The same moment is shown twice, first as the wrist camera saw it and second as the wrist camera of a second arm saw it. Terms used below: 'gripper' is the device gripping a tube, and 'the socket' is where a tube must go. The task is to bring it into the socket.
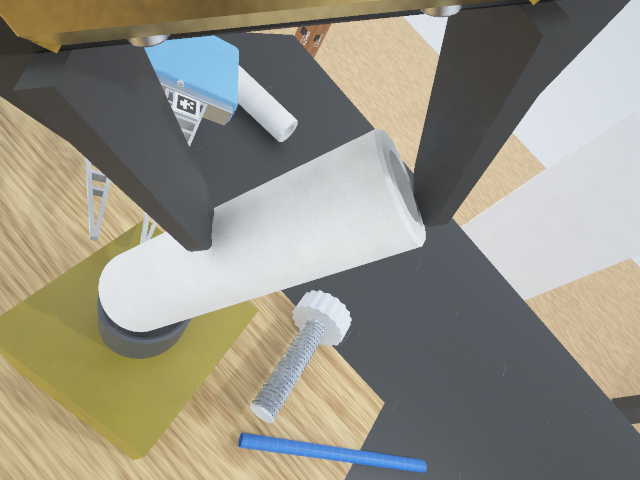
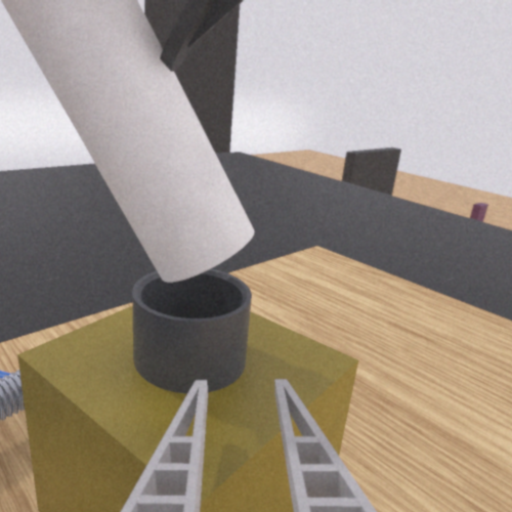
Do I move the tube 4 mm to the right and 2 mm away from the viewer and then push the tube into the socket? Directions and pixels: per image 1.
No. Tilt the tube's top 30° to the left, pivoting on its tip. Then make that move, and slide it straight in.

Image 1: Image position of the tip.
[141, 290]

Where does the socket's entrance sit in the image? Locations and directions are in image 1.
[150, 299]

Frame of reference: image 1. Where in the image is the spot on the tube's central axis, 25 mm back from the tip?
[182, 274]

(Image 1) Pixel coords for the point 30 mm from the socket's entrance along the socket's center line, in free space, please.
[158, 270]

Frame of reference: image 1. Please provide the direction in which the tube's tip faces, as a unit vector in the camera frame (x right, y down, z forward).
[-0.85, 0.31, 0.42]

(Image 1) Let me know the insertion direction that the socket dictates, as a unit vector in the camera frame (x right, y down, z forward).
[-0.47, 0.50, 0.73]

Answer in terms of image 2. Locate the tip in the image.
[206, 253]

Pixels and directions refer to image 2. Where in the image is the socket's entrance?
[192, 290]

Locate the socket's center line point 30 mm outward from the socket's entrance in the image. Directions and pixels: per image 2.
[195, 205]

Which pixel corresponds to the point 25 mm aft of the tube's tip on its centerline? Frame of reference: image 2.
[170, 186]

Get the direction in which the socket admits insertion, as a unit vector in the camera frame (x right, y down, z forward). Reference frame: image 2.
[-0.03, 0.92, 0.39]

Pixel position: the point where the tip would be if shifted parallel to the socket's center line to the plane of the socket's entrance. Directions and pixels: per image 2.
[205, 289]

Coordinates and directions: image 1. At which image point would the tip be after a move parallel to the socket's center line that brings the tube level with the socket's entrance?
[139, 301]

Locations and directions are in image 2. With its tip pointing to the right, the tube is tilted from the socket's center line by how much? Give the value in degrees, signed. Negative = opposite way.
30

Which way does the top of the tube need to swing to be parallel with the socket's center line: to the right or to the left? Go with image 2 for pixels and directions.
Right
